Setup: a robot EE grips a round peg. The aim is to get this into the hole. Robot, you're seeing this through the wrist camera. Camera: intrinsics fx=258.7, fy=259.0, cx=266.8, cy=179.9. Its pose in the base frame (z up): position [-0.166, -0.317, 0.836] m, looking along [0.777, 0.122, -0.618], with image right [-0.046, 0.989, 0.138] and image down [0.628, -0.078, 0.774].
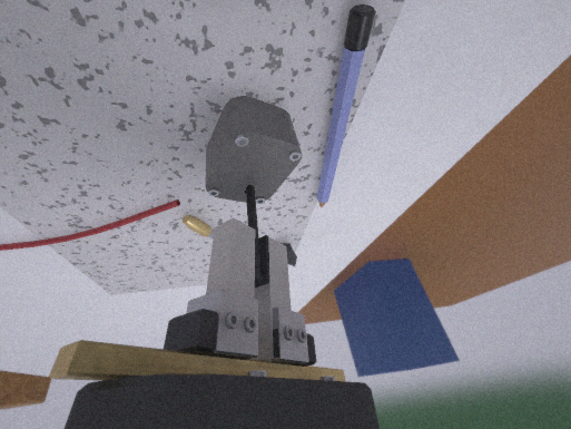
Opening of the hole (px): (249, 191)
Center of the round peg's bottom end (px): (249, 185)
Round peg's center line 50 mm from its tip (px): (257, 284)
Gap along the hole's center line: 1 mm
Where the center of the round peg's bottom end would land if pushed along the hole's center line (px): (249, 184)
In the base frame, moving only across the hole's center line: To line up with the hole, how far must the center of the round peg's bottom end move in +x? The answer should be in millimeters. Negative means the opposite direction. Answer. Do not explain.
6
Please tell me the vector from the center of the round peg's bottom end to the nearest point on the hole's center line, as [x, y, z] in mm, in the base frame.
[6.2, -0.5, 0.0]
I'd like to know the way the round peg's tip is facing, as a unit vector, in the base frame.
[0.00, 0.04, -1.00]
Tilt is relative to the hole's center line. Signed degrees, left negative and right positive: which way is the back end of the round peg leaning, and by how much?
-2°
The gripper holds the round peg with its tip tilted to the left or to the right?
The tip is tilted to the right.
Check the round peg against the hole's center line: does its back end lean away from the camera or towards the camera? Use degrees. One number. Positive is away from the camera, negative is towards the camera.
0
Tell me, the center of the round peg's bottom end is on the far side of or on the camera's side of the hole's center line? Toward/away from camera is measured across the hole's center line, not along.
Camera's side
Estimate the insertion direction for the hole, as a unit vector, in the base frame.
[0.00, 0.00, -1.00]
